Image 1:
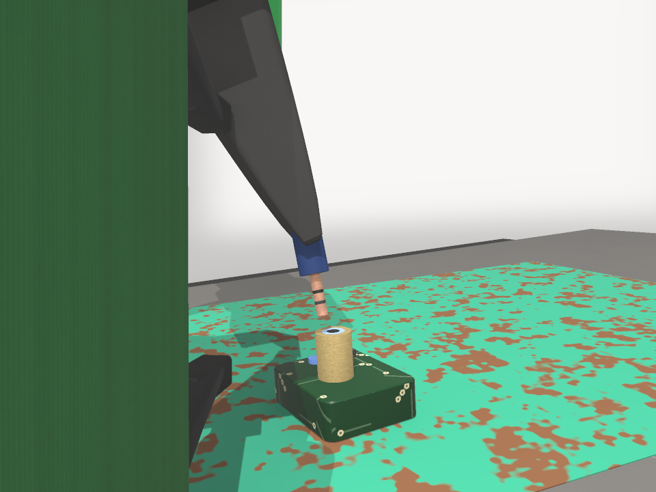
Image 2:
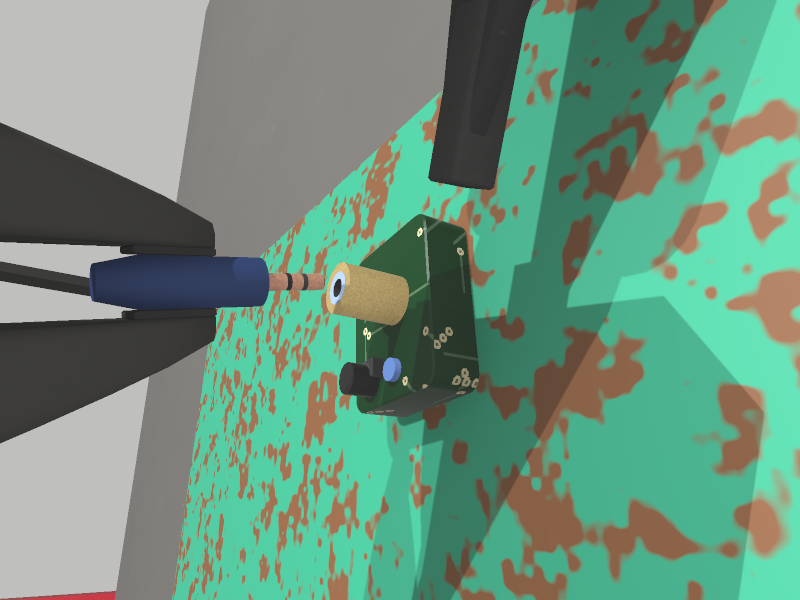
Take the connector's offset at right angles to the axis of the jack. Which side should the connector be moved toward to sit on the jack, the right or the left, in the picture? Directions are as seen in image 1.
right
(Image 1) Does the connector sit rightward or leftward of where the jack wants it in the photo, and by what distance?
Leftward, 3.0 mm
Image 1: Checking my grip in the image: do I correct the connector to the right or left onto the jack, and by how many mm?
Right, 3.0 mm
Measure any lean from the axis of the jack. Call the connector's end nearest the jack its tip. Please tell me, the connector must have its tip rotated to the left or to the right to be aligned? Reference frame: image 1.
To the left.
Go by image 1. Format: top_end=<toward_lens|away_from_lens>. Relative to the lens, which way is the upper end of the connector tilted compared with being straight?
top_end=away_from_lens
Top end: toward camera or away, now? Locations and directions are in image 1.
away
